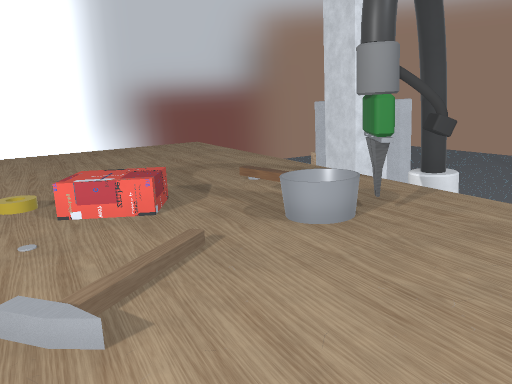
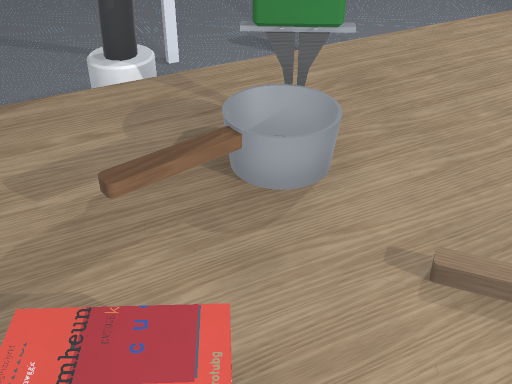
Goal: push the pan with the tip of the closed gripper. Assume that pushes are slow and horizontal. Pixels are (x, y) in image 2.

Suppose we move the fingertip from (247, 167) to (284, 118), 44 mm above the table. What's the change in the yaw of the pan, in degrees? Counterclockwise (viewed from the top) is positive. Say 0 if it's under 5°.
25
